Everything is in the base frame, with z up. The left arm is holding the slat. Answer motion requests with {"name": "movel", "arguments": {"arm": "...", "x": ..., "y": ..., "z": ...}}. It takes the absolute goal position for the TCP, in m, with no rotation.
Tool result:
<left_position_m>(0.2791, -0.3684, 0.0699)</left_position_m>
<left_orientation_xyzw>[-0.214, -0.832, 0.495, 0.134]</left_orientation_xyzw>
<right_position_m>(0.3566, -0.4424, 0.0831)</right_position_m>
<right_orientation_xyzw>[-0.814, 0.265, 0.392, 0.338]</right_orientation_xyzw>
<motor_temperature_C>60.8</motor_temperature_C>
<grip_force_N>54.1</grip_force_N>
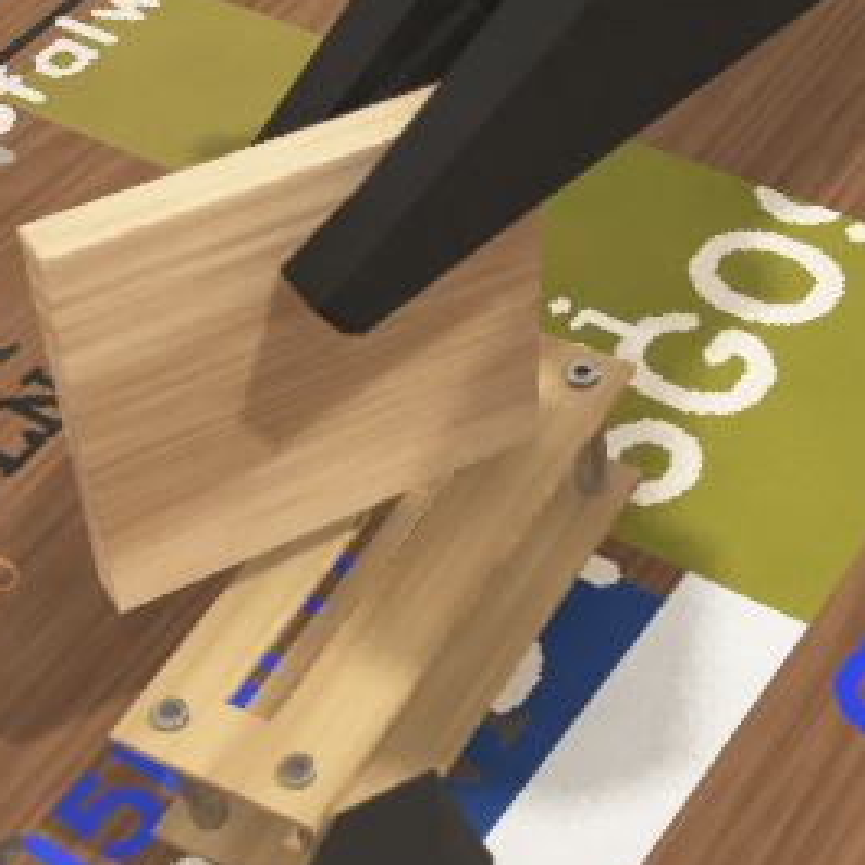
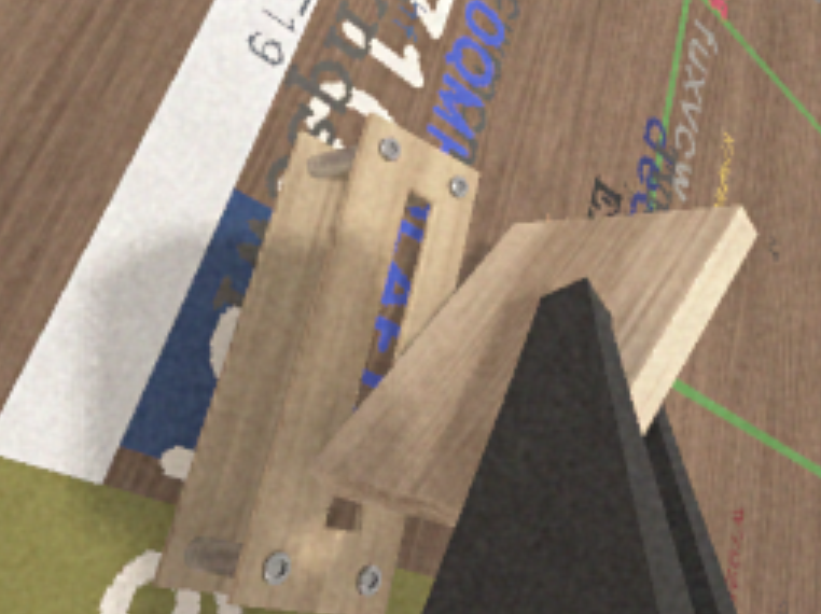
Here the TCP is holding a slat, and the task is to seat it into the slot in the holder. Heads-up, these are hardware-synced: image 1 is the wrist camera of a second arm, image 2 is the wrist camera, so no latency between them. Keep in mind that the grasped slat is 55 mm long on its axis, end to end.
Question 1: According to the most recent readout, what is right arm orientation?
[-0.814, 0.265, 0.392, 0.338]

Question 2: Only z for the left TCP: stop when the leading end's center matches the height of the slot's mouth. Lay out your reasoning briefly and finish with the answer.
Now at (0.2791, -0.3684, 0.0699)
Move by (0.0000, 0.0000, -0.0059)
x: 0.2791 + 0.0000 = 0.2791
y: -0.3684 + 0.0000 = -0.3684
z: 0.0699 - 0.0059 = 0.0640
=> {"name": "movel", "arguments": {"arm": "left", "x": 0.2791, "y": -0.3684, "z": 0.0640}}
